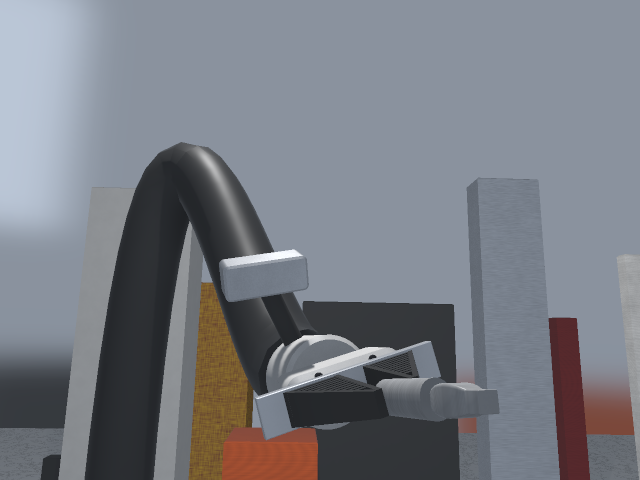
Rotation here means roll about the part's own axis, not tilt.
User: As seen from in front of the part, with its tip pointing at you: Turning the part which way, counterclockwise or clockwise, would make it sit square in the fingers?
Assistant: Counterclockwise
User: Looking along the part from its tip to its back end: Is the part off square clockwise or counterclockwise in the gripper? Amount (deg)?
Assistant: 16° clockwise
